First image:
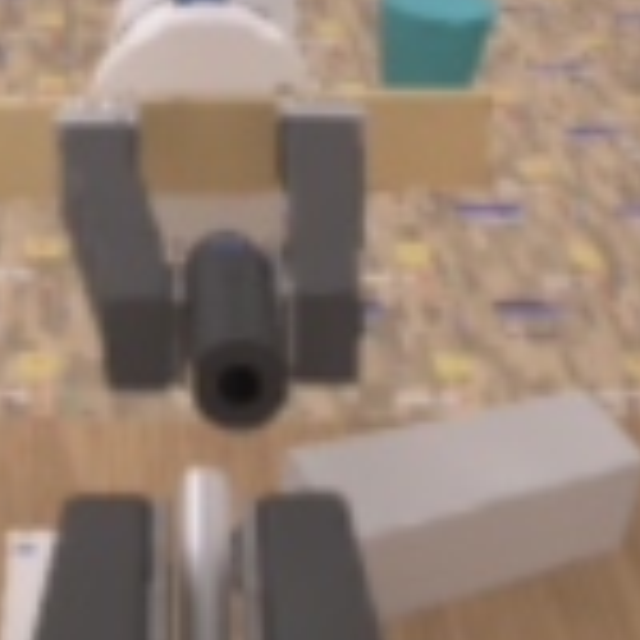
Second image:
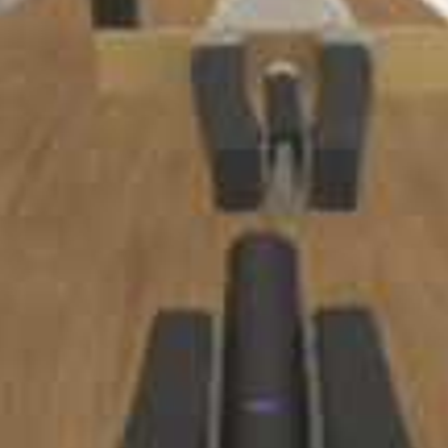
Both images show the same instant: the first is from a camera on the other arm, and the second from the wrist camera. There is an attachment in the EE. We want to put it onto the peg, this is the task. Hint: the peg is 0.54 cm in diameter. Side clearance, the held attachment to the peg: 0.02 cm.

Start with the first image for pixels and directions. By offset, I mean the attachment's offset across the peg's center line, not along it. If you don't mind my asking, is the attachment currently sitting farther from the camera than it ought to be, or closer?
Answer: farther
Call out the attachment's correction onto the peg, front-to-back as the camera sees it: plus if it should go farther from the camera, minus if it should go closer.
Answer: -2 mm
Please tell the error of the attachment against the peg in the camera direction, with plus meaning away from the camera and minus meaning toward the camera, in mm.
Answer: +2 mm
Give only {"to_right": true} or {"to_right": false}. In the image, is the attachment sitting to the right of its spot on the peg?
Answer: {"to_right": true}
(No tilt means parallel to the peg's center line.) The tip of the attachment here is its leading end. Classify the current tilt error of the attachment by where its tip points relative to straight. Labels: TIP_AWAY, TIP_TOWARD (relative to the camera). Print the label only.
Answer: TIP_TOWARD
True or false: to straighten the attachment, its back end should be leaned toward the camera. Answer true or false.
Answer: true
